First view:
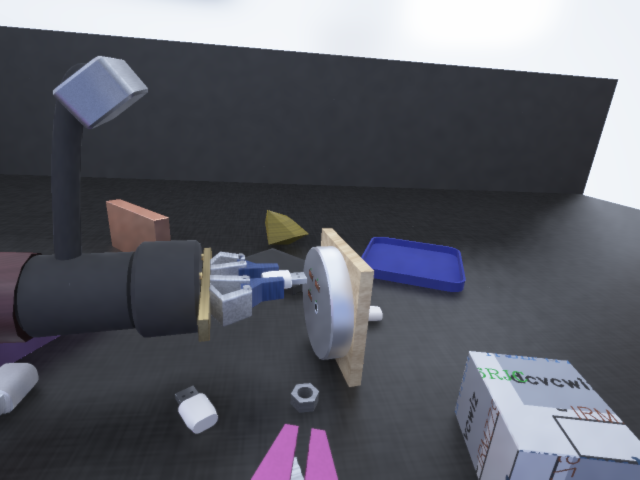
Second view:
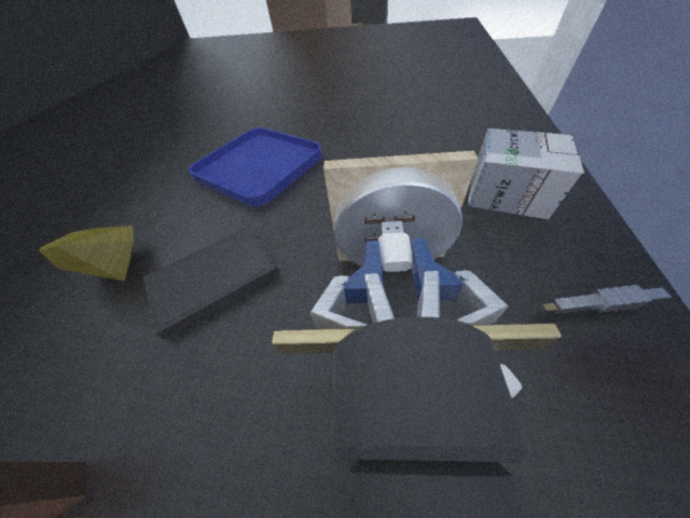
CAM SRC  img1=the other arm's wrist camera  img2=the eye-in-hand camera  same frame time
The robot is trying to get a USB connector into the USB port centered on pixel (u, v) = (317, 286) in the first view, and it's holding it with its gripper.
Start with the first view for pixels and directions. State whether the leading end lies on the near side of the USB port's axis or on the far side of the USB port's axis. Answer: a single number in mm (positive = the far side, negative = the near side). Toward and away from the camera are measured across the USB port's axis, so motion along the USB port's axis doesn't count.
6.7
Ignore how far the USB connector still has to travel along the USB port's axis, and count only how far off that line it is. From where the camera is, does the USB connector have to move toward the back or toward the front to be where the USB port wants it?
front
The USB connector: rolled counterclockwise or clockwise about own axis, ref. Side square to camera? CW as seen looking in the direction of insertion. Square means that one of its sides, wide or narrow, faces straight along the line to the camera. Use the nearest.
Clockwise
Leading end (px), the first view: (305, 277)
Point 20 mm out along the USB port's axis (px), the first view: (290, 288)
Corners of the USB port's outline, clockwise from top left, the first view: (315, 279), (319, 286), (319, 292), (315, 285)
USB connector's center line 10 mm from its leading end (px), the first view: (292, 278)
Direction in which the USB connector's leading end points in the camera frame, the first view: [0.96, -0.04, 0.27]
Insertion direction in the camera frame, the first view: [0.96, -0.04, 0.27]
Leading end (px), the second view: (391, 224)
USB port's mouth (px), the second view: (404, 218)
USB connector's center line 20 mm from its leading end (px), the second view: (394, 249)
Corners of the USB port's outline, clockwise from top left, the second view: (394, 216), (414, 215), (413, 221), (394, 222)
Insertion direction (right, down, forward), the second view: [0.01, -0.79, 0.62]
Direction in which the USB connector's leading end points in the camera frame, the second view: [0.01, -0.79, 0.61]
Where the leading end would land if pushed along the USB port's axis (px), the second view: (390, 216)
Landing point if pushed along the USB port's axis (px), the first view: (314, 277)
